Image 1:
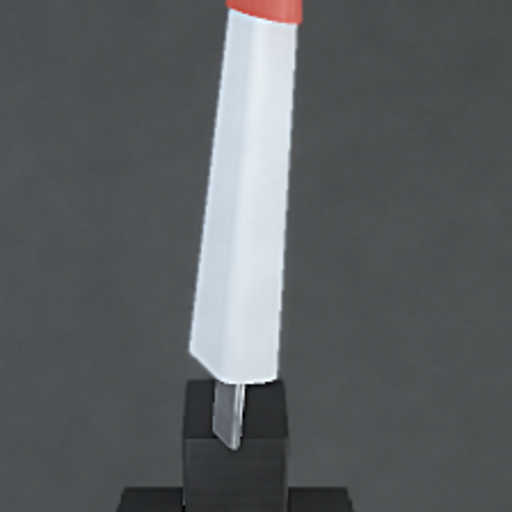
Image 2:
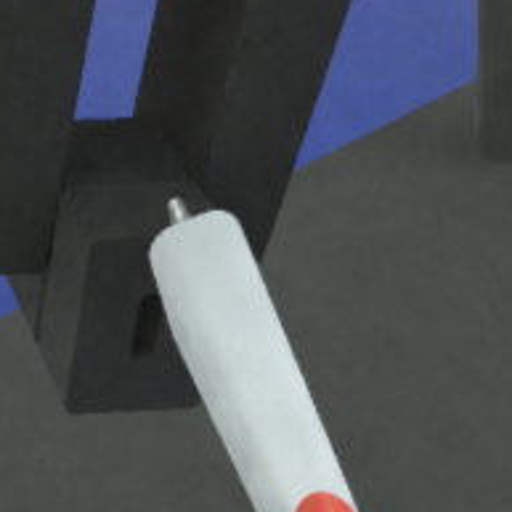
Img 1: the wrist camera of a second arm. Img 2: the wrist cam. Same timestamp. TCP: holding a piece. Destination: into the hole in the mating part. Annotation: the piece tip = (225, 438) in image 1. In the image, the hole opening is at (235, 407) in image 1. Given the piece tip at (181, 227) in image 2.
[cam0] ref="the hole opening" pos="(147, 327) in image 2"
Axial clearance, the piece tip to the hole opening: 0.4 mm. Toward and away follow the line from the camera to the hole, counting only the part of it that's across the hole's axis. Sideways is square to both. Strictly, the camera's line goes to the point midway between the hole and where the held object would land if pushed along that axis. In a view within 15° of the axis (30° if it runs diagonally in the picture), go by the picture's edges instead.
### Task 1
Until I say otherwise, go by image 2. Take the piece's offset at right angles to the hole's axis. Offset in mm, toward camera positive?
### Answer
6.3 mm
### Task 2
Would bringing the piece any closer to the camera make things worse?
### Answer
Yes
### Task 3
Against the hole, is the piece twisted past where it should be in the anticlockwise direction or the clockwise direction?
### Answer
anticlockwise
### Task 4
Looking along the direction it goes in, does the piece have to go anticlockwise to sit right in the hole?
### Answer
No
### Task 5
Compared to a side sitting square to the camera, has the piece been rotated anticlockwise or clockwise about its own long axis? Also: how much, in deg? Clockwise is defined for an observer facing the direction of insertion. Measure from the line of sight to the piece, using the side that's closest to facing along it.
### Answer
clockwise, 7°
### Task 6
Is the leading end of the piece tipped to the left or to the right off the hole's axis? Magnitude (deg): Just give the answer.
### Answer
right, 4°
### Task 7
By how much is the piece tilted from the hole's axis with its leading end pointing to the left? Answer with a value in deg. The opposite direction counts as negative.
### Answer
-4
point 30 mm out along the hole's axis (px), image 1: (235, 129)
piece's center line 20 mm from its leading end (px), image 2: (244, 368)
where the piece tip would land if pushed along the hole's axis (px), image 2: (179, 225)
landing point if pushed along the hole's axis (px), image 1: (225, 442)
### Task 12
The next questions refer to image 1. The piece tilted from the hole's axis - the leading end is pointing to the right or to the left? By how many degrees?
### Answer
left, 5°
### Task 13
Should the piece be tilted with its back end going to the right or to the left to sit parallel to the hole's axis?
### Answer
left
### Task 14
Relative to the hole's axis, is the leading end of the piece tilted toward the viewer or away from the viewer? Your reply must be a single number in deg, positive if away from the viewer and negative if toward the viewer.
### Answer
-1
